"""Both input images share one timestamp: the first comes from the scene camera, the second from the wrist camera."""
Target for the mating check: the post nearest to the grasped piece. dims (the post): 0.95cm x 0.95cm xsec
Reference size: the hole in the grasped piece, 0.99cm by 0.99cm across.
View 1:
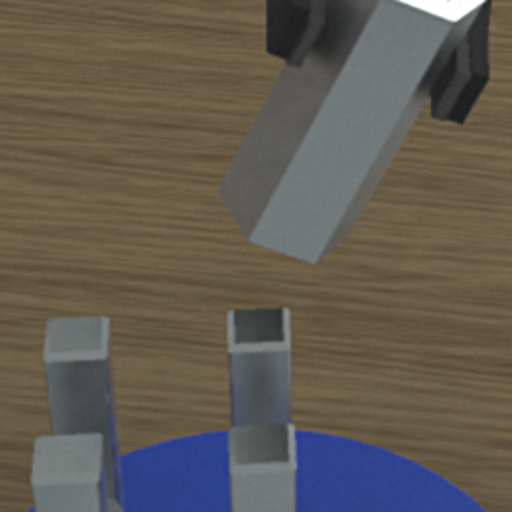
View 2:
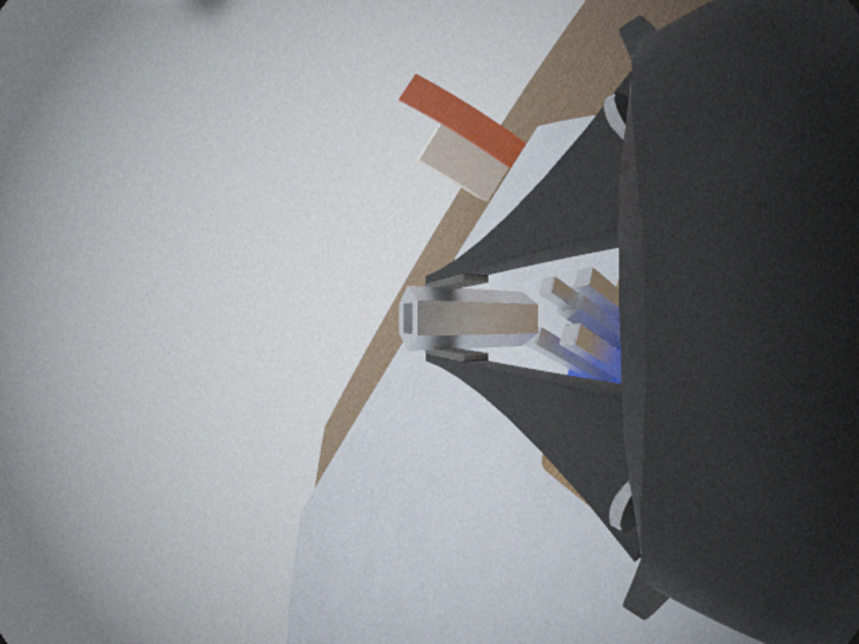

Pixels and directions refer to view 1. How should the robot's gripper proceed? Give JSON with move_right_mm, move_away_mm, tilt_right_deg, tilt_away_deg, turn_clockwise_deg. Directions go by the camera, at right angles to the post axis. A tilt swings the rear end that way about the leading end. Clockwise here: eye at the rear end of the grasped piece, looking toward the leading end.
{"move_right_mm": -4.0, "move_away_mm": 1.9, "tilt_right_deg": -24, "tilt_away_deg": 0, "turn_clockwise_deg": -4}
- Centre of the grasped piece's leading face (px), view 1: [282, 214]
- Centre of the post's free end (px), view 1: [258, 325]
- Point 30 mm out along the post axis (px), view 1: [254, 172]
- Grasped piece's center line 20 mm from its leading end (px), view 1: [338, 114]
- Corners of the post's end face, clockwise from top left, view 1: [232, 309], [284, 307], [285, 342], [233, 344]
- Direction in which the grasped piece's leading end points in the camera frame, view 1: [-0.44, 0.78, 0.45]
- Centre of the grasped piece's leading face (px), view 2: [523, 318]
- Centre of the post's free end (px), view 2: [568, 333]
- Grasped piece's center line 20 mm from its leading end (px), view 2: [478, 318]
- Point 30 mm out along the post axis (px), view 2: [516, 301]
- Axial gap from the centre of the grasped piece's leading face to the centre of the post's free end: 23.4 mm
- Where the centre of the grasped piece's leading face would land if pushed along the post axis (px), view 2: [562, 342]
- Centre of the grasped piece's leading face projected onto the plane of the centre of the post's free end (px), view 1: [285, 332]

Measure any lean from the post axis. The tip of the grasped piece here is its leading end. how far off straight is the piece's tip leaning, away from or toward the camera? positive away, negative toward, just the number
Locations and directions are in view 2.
+10°

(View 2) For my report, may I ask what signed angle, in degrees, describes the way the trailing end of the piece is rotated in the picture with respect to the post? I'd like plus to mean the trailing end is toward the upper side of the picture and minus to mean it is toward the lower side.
-22°

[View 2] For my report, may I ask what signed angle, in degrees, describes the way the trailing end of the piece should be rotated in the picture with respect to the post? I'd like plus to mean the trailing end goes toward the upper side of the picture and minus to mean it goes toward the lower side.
+22°
